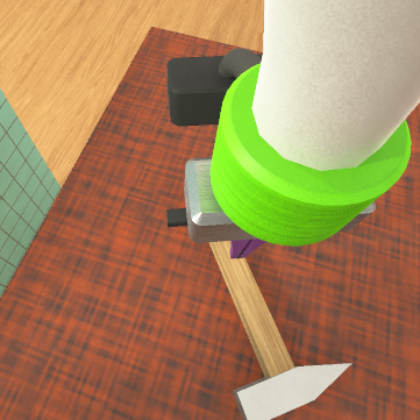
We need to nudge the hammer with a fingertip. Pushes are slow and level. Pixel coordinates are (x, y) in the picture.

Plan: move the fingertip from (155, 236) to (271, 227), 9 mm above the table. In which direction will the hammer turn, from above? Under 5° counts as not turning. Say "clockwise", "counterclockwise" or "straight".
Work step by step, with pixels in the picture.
In the picture, it goes mostly right.
The center of mass is at (277, 373).
The push's line passes above the center of mass.
Pushing right, above the center of mass, turns it clockwise.
Answer: clockwise
